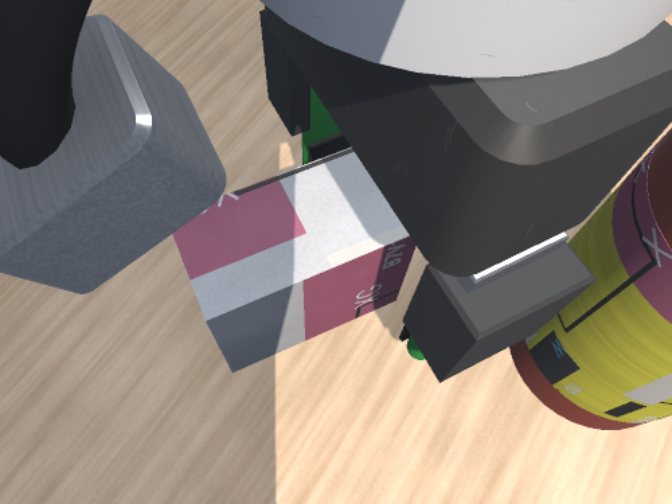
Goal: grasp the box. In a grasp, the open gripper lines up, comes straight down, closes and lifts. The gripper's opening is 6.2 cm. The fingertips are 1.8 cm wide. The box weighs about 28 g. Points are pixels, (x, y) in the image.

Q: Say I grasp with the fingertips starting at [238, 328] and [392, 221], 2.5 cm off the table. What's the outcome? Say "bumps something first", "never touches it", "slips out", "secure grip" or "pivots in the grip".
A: bumps something first
